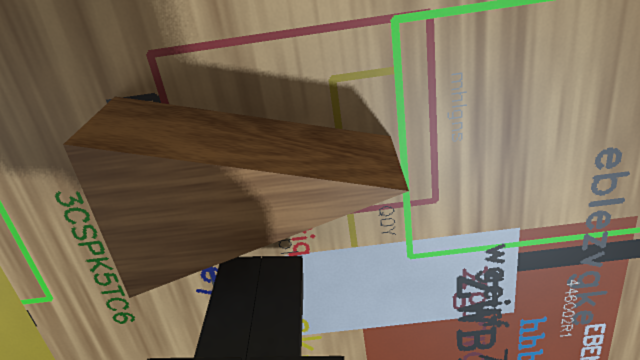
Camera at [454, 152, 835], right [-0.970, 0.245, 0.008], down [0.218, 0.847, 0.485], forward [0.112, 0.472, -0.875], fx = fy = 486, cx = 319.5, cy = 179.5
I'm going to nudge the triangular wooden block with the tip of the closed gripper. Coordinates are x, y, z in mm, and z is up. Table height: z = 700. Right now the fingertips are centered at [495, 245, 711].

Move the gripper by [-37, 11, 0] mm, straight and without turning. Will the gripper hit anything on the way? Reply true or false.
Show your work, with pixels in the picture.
Path of the gripper's tip: [263, 268] to [381, 271]
Height above the table: 11 mm to 11 mm
Nothing is in the way.
Answer: false
